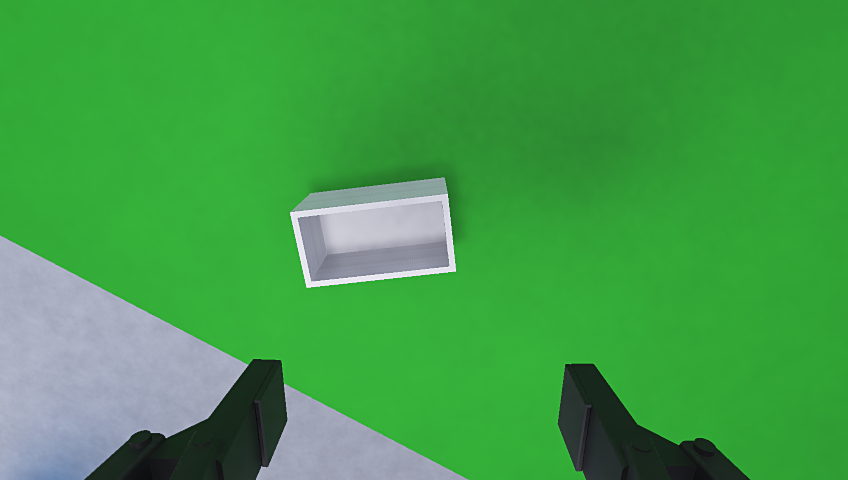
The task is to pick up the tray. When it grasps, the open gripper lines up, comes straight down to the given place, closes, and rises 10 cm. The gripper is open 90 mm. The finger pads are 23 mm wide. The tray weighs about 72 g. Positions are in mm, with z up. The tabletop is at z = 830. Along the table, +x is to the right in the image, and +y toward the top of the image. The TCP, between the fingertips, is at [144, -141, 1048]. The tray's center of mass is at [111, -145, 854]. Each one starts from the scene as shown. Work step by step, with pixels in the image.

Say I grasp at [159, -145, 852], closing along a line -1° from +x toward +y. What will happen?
Open fingertips: [384, 226] and [507, 228]
Their height above the table: 22 mm
Way in: clear.
The fingers overlap it by 33 mm from their tips.
Width at the pads: 6 mm
Once gripped, the pads press on it head-on.
Weight: about 72 g
Center of mass: [379, 228], 50 mm horizontally from the middle of where it's gripped
The pads can hold that.
Answer: It's held firmly, and lifts cleanly.

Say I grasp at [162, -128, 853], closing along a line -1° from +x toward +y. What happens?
Open fingertips: [387, 204] and [512, 206]
Their height above the table: 23 mm
Way in: a finger hits the tray at [382, 201].
Answer: A finger hits the tray on the way in.

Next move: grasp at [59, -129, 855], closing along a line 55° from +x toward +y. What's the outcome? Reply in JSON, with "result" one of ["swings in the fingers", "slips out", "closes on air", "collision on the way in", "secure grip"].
Open fingertips: [275, 255] and [339, 156]
Their height above the table: 25 mm
Way in: clear.
The fingers overlap it by 31 mm from their tips.
They meet a corner or a slope.
That's too steep for friction to hold.
Answer: {"result": "slips out"}

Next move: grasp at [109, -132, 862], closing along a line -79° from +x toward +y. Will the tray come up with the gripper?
Open fingertips: [360, 151] and [389, 272]
Their height above the table: 32 mm
Way in: clear.
The fingers overlap it by 24 mm from their tips.
Width at the pads: 53 mm
Once gripped, the pads press on it head-on.
Weight: about 72 g
Center of mass: [379, 228], 2 mm horizontally from the middle of where it's gripped
The pads can hold that.
Answer: Yes

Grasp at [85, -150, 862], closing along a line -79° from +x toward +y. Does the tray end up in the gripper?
Open fingertips: [326, 177] and [357, 294]
Their height above the table: 32 mm
Way in: clear.
The fingers overlap it by 24 mm from their tips.
Width at the pads: 54 mm
Once gripped, the pads press on it head-on.
Weight: about 72 g
Center of mass: [379, 228], 27 mm horizontally from the middle of where it's gripped
The pads can hold that.
Answer: Yes.

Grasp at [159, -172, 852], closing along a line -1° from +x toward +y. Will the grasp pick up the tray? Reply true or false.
Open fingertips: [384, 262] and [504, 263]
Their height above the table: 22 mm
Way in: a finger hits the tray at [379, 279].
Answer: false

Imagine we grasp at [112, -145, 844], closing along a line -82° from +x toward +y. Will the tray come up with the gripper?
Open fingertips: [370, 165] and [391, 279]
Their height above the table: 14 mm
Way in: clear.
The fingers overlap it by 42 mm from their tips.
Width at the pads: 54 mm
Once gripped, the pads press on it head-on.
Weight: about 72 g
Center of mass: [379, 228], 1 mm horizontally from the middle of where it's gripped
The pads can hold that.
Answer: Yes

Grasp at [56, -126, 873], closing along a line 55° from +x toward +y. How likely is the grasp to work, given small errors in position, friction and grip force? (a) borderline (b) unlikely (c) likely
Open fingertips: [262, 260] and [329, 155]
Their height above the table: 43 mm
Way in: clear.
The fingers overlap it by 13 mm from their tips.
They meet a corner or a slope.
That's too steep for friction to hold.
Answer: b
